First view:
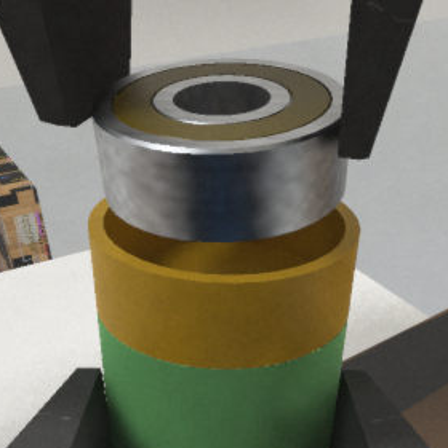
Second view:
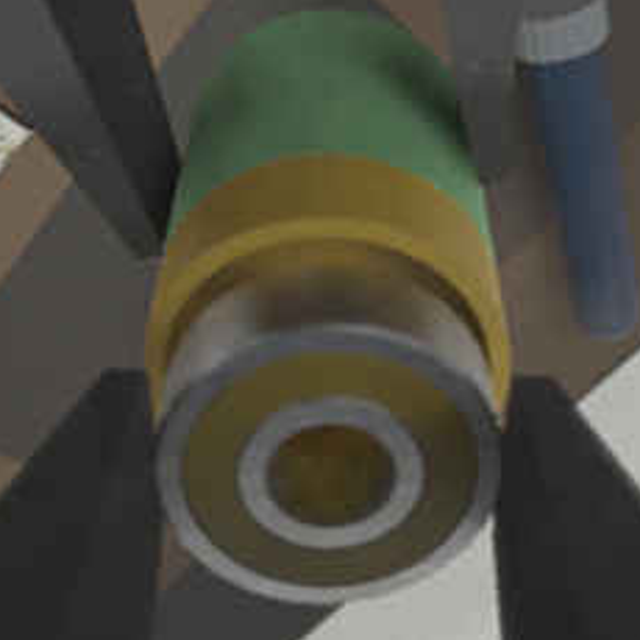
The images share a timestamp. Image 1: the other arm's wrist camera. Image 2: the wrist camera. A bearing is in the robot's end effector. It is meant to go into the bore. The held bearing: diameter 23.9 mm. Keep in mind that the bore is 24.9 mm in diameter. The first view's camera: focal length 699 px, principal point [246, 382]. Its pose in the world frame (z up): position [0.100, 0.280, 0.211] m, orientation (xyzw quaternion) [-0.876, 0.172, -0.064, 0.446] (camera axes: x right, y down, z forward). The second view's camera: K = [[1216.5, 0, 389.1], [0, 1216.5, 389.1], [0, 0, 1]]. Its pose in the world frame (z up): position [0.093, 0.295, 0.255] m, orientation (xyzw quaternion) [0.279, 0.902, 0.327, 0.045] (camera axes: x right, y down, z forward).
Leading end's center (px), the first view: [225, 181]
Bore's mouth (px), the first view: [225, 218]
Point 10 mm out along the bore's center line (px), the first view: [227, 119]
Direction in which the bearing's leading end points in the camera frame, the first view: [0.02, 0.75, 0.66]
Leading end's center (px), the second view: [328, 408]
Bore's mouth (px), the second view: [328, 375]
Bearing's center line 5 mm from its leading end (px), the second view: [329, 448]
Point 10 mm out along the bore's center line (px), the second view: [326, 465]
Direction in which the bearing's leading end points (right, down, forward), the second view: [-0.06, -0.55, 0.83]
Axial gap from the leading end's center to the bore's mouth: 4 mm
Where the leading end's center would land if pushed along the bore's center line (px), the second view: [328, 375]
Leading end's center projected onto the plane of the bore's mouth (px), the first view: [224, 218]
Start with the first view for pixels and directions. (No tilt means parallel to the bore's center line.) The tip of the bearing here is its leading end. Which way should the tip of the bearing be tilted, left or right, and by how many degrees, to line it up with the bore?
Left, 3 degrees
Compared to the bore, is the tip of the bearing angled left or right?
Right.
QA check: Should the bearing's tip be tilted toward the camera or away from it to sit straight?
The tip should be tilted 5° toward the camera.
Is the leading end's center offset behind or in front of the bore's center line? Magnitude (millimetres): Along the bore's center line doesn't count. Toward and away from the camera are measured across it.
0 mm
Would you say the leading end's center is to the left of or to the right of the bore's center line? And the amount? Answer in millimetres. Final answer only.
0 mm
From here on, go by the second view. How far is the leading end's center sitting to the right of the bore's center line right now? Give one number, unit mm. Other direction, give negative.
0
